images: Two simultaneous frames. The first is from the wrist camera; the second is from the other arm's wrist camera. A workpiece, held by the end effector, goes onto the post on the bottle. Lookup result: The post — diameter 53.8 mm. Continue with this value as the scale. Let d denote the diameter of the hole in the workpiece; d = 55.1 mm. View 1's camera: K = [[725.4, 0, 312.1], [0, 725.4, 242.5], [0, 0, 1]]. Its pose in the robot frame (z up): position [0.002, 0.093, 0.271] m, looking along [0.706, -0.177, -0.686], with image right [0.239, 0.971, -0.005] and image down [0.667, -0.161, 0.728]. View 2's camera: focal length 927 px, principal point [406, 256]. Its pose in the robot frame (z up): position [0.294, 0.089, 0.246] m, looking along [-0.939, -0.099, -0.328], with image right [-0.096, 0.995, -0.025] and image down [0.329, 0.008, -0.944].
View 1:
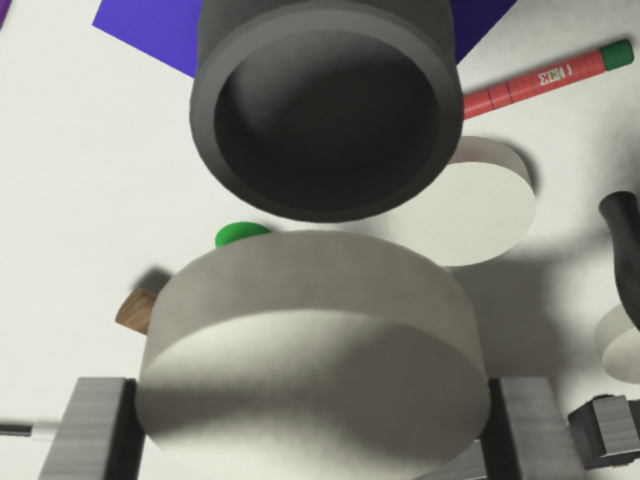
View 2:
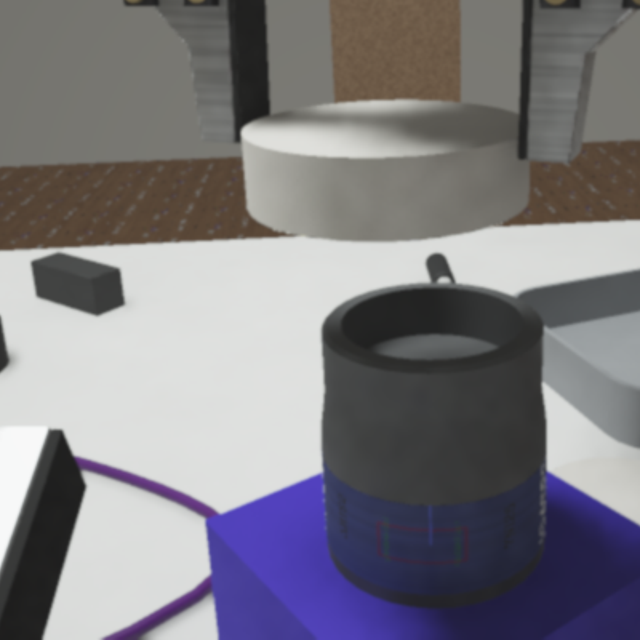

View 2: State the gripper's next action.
Shift the workpiece 9.1 mm right and 18.3 mm away from the camera. Then slide it straight on.
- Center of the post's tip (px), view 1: [326, 130]
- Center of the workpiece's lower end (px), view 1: [313, 340]
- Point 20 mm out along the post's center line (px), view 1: [327, 200]
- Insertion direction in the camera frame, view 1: [0.00, -0.73, 0.69]
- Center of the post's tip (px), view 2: [431, 320]
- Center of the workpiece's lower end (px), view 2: [388, 199]
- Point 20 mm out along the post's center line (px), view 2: [430, 241]
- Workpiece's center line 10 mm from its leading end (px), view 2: [387, 152]
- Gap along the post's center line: 35.7 mm
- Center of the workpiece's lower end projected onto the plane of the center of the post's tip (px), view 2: [393, 353]
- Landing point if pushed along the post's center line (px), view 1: [313, 205]
